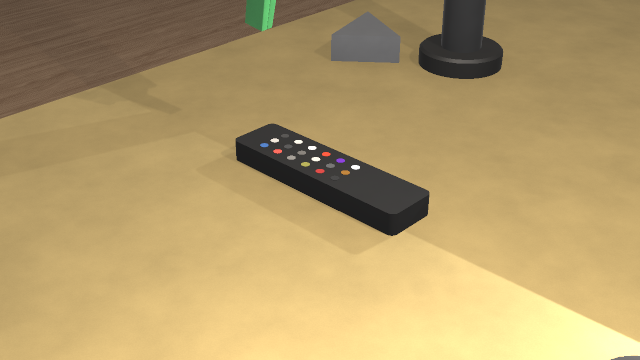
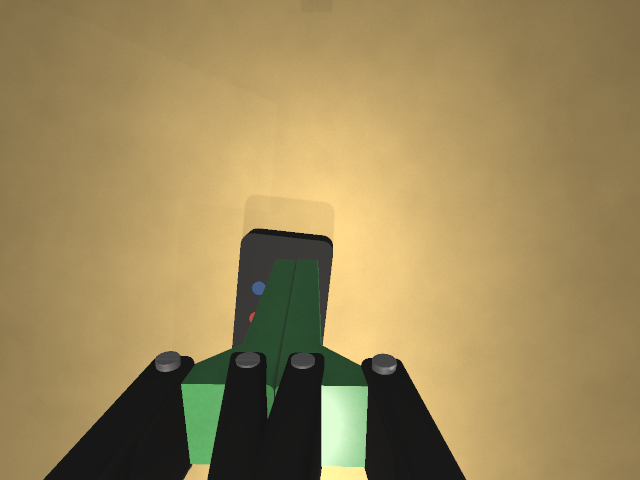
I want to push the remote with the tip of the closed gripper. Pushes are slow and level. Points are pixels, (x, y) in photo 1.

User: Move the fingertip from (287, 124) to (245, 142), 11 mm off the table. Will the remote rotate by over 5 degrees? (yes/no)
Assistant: yes
